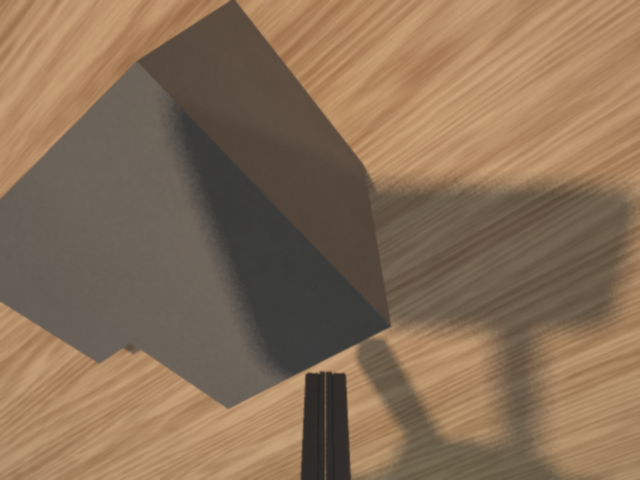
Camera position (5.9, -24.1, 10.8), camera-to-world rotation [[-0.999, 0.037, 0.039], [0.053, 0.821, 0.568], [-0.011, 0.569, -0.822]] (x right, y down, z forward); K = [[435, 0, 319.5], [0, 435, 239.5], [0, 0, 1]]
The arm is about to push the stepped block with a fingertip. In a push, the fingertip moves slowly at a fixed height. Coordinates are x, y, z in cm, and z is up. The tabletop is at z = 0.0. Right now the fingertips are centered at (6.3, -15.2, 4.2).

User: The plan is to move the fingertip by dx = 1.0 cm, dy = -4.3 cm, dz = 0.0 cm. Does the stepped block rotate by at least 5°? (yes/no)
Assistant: yes

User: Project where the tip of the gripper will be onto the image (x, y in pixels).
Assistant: (262, 244)

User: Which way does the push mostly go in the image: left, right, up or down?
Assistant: up

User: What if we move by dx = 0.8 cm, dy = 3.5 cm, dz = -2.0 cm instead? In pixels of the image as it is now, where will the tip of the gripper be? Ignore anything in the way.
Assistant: (306, 403)

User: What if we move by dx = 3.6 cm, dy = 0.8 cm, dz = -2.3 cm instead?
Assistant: (207, 342)

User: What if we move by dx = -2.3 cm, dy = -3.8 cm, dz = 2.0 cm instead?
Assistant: (464, 340)

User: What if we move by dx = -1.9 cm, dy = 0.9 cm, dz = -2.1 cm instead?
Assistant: (393, 345)
